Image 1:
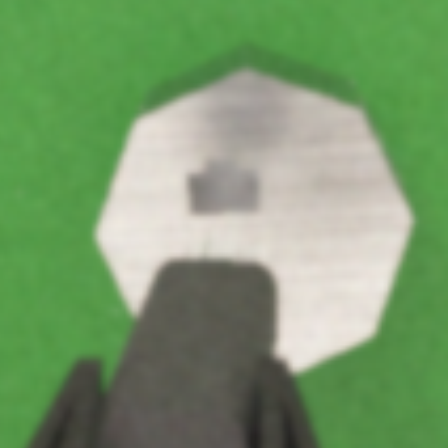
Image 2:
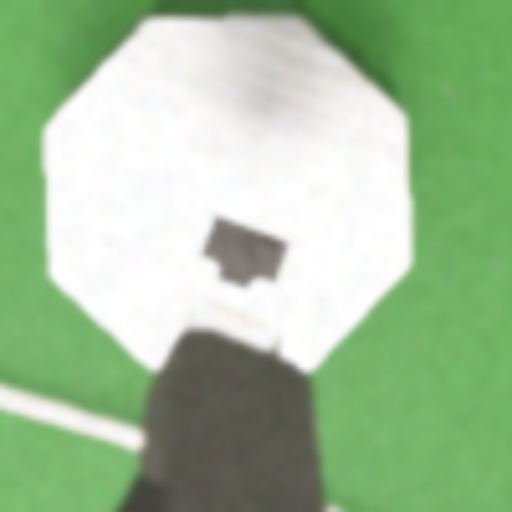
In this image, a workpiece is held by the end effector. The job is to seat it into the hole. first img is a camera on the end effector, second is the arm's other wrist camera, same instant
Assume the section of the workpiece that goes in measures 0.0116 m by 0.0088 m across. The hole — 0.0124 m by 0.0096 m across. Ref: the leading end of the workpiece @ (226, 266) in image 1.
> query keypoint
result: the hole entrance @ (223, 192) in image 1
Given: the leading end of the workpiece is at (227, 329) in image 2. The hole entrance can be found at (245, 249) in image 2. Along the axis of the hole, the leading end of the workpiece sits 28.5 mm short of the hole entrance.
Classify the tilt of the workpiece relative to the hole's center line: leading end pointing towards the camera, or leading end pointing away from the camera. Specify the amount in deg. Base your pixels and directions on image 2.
towards, 4.2°

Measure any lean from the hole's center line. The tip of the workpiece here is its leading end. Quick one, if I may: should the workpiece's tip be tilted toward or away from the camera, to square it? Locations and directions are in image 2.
Away

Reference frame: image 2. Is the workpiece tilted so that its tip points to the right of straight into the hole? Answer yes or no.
no

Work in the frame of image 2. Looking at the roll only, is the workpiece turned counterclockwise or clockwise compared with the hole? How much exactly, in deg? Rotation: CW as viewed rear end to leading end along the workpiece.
clockwise, 3.1°

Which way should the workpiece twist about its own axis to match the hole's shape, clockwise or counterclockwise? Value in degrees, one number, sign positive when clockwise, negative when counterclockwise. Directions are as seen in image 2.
-3.1

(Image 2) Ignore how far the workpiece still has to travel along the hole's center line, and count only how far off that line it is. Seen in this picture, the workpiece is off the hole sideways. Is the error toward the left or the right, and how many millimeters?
Toward the left, 1.4 mm

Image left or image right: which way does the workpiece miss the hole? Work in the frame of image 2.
Image left
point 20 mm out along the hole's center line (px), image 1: (218, 242)
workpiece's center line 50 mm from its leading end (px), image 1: (179, 441)
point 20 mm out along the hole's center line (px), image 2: (240, 306)
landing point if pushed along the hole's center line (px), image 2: (236, 244)
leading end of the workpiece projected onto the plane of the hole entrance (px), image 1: (231, 192)
